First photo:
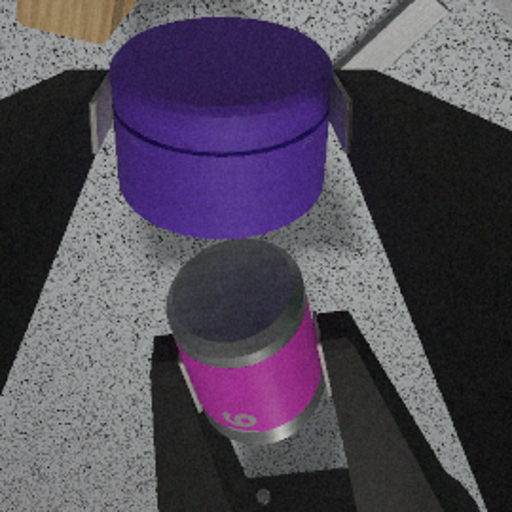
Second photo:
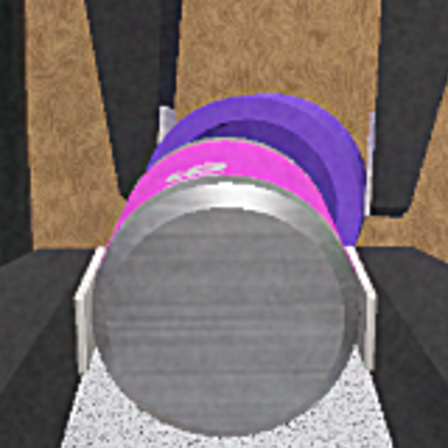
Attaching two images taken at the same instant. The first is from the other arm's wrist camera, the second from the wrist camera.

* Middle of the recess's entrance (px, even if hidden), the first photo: (221, 169)
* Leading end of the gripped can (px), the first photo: (232, 286)
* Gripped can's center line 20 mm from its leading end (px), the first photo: (250, 345)
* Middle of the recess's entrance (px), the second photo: (248, 208)
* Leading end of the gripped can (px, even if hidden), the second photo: (225, 237)
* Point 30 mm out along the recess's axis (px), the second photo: (208, 238)
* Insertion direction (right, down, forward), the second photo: [0.19, -0.16, 0.97]
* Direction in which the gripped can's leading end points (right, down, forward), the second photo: [-0.02, -0.26, 0.97]
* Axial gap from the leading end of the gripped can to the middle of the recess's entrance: 2.93 cm
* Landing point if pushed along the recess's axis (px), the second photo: (261, 208)
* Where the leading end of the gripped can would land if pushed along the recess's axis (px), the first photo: (233, 169)
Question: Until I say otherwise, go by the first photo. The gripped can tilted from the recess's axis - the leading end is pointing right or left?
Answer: Left
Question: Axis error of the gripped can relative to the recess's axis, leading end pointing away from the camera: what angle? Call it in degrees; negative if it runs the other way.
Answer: -5.6
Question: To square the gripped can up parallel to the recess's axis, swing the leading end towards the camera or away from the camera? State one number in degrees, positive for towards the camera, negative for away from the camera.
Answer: -5.6
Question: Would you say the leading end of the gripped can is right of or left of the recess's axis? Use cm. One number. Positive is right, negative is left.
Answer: 0.23
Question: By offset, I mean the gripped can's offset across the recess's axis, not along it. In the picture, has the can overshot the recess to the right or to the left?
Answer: It has overshot to the right.
